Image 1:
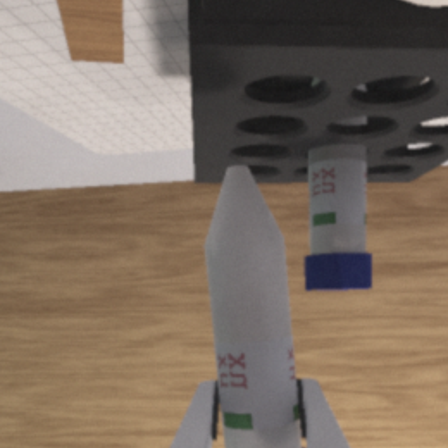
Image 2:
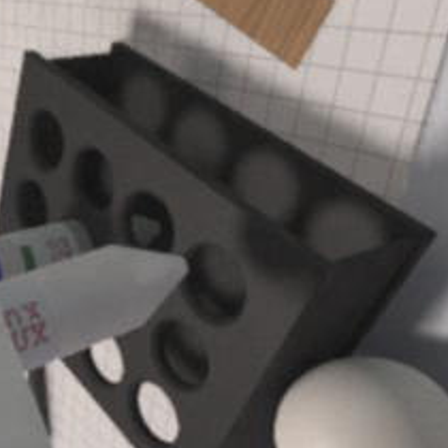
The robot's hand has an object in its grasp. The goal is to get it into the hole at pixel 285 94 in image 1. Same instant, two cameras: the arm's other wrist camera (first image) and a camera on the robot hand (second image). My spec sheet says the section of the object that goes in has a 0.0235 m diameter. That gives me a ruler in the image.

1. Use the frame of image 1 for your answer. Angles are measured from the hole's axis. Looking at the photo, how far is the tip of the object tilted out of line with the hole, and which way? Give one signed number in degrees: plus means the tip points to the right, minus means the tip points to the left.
-3.8°
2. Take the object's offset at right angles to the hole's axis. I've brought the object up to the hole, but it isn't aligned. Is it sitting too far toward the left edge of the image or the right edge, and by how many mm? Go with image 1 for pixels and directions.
The left edge, 14.3 mm
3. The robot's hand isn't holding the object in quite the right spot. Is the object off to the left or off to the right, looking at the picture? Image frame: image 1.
It's off to the left.
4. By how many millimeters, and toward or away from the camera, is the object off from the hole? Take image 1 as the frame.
3.5 mm toward the camera.
